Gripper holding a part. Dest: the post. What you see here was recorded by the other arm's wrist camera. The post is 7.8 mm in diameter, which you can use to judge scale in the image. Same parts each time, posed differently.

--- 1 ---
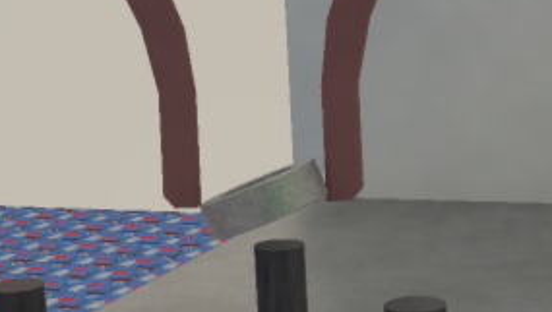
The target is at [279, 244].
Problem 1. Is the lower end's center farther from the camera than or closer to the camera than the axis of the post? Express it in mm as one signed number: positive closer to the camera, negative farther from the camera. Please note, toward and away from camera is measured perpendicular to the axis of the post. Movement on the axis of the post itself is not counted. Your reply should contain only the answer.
-4.9
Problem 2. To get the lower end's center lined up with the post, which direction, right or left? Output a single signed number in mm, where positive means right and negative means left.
1.0
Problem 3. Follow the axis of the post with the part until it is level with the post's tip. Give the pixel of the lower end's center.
[272, 237]

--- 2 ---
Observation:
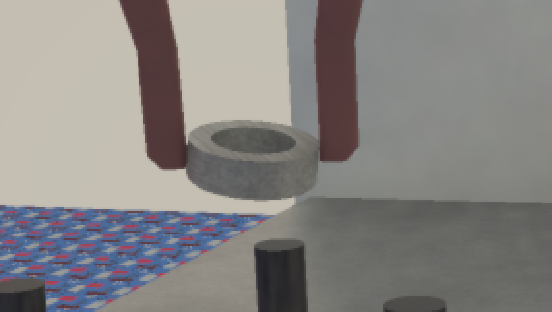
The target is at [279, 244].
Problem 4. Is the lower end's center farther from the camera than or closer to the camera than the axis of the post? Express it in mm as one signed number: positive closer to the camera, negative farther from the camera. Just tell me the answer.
2.9
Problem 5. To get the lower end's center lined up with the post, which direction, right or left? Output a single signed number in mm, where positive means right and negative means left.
3.6
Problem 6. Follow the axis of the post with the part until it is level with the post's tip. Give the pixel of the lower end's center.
[255, 250]

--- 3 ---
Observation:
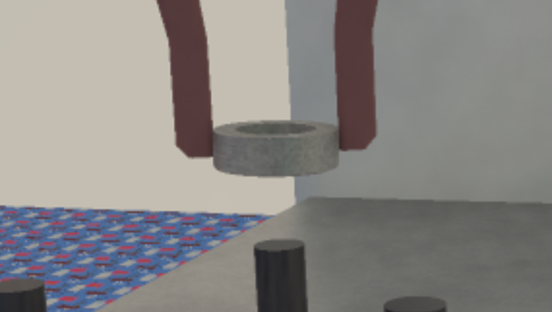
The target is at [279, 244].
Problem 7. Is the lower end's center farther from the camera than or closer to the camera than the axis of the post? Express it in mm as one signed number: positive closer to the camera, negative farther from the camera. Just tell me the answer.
-6.0
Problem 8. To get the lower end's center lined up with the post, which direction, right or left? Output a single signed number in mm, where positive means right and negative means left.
-0.2
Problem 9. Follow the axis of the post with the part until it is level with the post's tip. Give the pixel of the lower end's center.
[279, 236]

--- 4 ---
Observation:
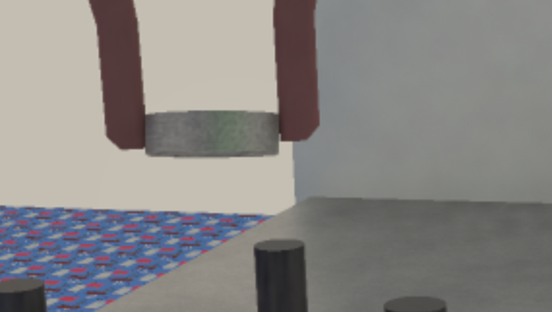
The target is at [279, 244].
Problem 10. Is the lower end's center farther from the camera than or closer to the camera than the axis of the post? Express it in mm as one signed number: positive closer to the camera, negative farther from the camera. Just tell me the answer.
6.6
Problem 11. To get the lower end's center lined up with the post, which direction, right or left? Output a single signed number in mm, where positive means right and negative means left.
9.1
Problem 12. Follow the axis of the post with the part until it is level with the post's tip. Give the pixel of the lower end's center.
[218, 258]

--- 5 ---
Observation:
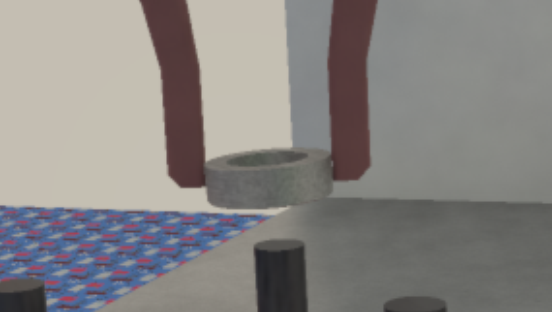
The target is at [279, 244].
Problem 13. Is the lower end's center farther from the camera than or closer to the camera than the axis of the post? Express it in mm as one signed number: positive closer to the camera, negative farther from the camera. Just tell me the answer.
-2.9
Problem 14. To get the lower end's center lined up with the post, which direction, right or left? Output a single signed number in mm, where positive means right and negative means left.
0.9
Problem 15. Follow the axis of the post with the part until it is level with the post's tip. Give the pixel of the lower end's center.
[272, 240]

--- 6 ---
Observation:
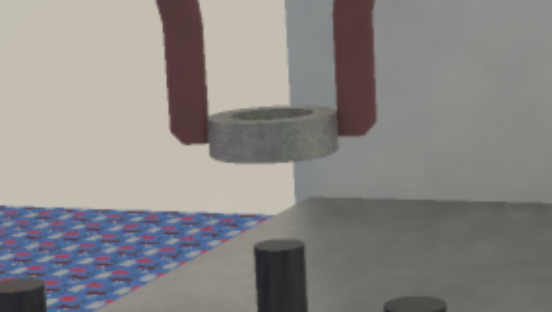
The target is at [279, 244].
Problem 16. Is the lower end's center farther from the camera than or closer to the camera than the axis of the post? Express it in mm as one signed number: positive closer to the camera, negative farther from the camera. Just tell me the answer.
0.0
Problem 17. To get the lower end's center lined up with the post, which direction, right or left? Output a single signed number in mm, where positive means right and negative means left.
0.0
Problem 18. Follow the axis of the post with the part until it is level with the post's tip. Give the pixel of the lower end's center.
[279, 244]

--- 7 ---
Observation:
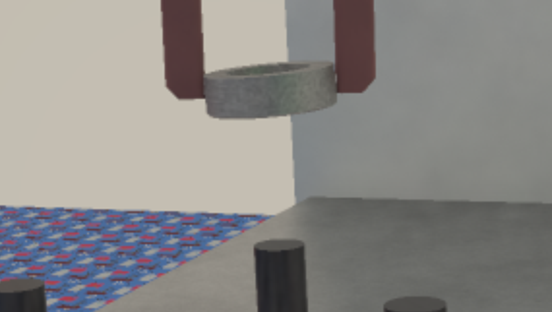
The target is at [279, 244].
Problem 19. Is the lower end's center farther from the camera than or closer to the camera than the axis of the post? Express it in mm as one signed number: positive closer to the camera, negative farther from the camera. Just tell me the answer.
1.0
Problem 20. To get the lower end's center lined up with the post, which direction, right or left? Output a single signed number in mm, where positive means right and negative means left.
0.0
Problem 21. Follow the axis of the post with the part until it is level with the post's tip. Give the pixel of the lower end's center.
[279, 246]

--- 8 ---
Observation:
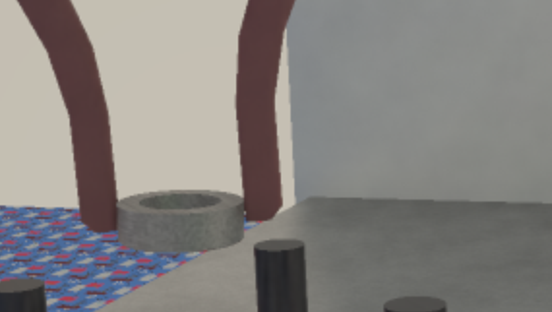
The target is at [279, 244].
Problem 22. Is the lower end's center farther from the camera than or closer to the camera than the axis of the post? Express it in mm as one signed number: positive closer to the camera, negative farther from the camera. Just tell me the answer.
-2.0
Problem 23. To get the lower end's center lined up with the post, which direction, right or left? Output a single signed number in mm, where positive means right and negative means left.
14.8
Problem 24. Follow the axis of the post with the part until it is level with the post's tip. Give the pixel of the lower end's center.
[182, 247]
